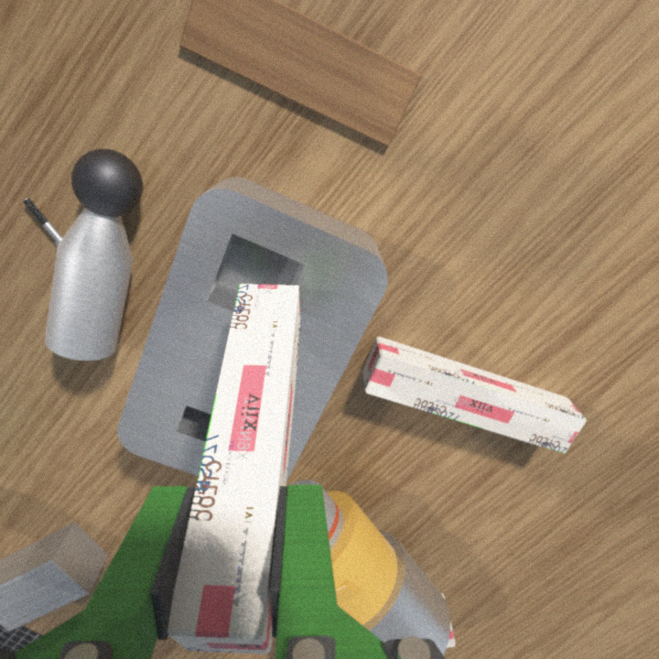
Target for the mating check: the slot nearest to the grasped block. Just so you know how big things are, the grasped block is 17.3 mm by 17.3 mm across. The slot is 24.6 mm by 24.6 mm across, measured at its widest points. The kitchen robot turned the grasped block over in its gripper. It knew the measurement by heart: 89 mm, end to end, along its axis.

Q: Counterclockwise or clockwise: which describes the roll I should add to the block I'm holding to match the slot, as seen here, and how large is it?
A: Clockwise, 24°.

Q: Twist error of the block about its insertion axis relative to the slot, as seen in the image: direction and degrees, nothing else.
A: counterclockwise 24°

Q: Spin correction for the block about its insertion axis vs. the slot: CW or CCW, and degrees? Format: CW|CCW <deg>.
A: CW 24

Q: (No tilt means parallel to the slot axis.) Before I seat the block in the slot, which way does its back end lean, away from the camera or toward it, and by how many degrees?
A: Away from the camera, by 25 degrees.

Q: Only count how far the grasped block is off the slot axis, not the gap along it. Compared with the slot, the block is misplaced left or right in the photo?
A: Right

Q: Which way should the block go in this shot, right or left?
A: It should go left.
